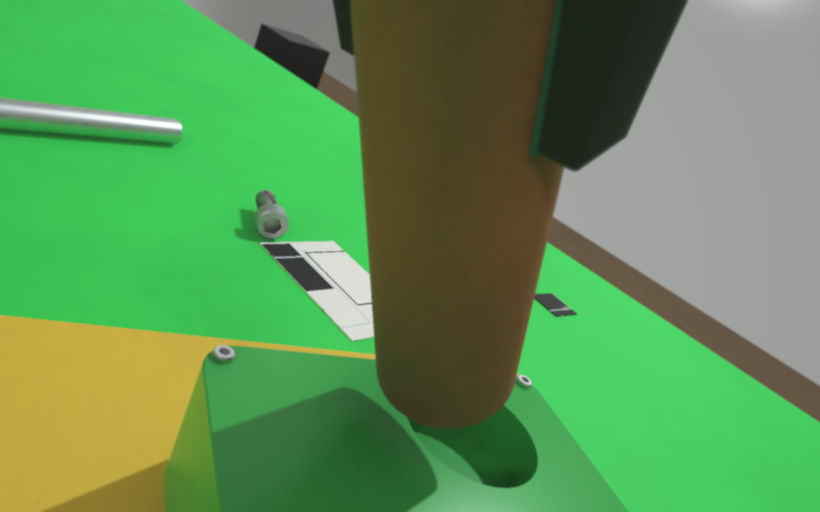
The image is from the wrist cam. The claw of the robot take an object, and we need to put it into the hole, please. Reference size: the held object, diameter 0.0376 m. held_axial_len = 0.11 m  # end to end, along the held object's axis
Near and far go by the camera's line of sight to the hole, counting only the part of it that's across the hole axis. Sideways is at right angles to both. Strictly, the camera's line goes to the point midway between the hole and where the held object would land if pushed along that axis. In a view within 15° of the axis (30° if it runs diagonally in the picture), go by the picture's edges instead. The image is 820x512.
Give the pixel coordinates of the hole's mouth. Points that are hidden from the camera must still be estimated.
(472, 427)
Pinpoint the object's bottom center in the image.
(445, 365)
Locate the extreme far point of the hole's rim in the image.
(488, 394)
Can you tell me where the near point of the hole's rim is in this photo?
(451, 469)
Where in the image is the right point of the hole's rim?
(536, 468)
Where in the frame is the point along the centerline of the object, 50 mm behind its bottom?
(456, 227)
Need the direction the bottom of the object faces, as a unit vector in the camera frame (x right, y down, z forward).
[0.00, 0.70, 0.71]
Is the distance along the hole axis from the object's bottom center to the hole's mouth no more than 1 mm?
No
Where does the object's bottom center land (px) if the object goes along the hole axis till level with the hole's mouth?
(417, 415)
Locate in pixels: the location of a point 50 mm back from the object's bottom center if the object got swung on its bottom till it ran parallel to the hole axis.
(535, 204)
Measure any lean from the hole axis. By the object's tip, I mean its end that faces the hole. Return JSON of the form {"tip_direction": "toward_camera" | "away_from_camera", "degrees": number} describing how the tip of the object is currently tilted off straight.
{"tip_direction": "away_from_camera", "degrees": 28}
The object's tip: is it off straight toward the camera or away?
Away, by 28°.
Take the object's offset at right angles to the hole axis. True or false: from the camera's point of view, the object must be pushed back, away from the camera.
True
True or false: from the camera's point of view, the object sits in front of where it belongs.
True
